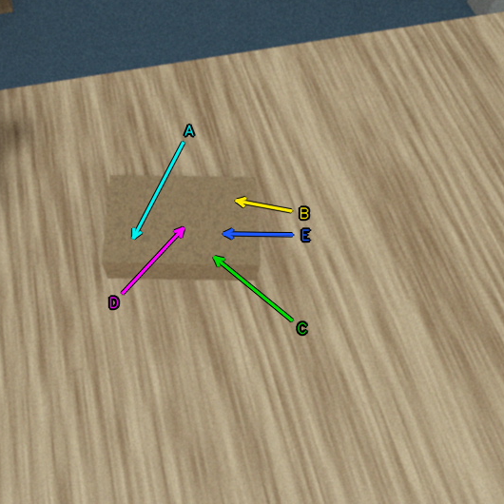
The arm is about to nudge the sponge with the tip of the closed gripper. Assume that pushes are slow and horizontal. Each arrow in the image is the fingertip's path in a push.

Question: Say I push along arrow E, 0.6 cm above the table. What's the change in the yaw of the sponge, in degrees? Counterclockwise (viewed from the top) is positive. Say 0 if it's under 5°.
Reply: 0
